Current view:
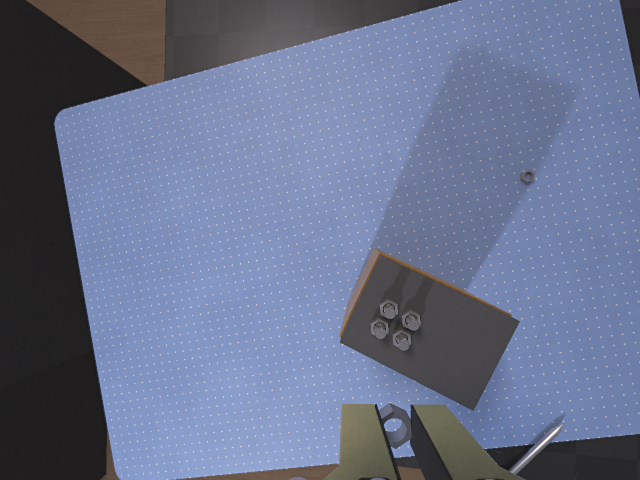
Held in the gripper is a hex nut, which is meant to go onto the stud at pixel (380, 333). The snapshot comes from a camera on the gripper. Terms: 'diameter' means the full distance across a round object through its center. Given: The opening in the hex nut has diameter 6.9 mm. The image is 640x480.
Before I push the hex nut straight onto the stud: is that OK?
Not yet. Swing the hex nut's tail end 7° left, pivoting on its leading end. Shift the hex nut 1 mm right and 4 mm to the near side. Then slide it straight on.
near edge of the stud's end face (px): (379, 328)
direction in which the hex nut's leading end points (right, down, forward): [0.01, -0.01, 1.00]
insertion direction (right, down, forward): [0.13, -0.01, 0.99]
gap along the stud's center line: 77 mm
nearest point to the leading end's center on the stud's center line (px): (392, 406)
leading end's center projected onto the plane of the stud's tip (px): (379, 341)
